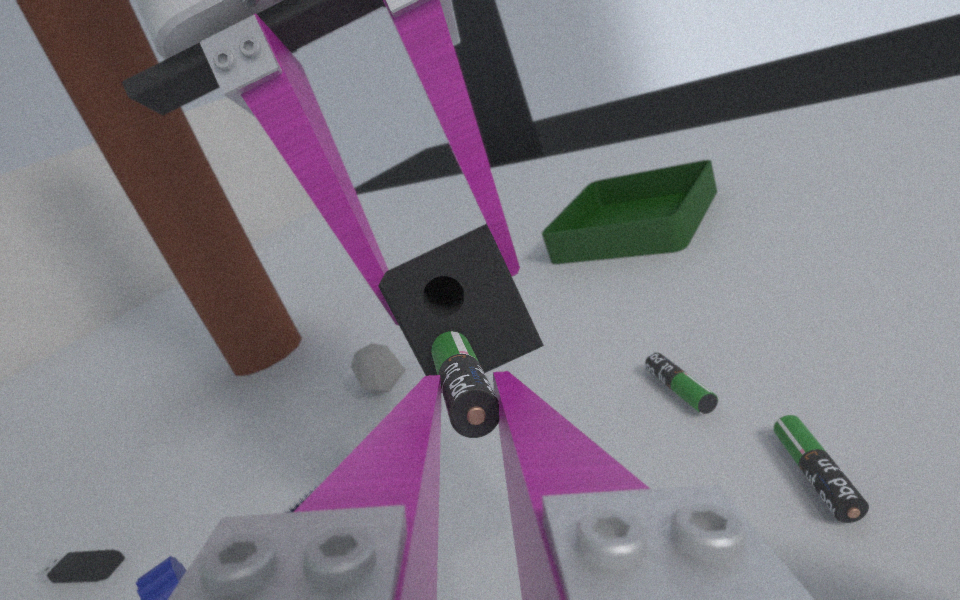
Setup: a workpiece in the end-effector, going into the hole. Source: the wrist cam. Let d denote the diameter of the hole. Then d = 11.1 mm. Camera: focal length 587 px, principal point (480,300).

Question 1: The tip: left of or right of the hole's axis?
Right

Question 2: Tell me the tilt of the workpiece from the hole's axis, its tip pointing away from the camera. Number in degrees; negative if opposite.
1

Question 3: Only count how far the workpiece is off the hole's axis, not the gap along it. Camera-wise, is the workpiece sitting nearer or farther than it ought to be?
farther

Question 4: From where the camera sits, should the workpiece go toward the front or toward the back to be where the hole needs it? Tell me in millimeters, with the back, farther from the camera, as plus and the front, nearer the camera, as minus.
-14 mm

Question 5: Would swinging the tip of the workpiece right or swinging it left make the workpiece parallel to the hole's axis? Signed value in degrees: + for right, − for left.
6

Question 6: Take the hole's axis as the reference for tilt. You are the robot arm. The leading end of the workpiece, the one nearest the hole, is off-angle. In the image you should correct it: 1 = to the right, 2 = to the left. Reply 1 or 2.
1

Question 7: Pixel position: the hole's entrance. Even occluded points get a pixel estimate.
(443,296)

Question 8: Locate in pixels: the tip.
(450,349)

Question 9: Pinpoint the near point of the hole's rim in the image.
(443,275)

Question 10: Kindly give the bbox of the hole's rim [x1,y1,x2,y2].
[422, 275, 464, 316]

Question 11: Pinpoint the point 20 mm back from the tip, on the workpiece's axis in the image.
(460,374)

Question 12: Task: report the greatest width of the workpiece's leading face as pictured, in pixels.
37

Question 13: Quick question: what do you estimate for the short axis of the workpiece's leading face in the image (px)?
35

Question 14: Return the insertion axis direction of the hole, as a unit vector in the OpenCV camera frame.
[-0.05, -0.23, 0.97]

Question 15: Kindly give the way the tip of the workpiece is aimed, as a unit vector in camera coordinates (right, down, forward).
[-0.16, -0.21, 0.96]

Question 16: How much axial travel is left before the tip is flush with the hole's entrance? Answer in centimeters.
Unclear when looking along the axis: probably 0 to 1.3 cm. A side view would help.

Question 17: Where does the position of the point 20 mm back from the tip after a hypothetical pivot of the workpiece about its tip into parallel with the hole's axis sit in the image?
(451,376)
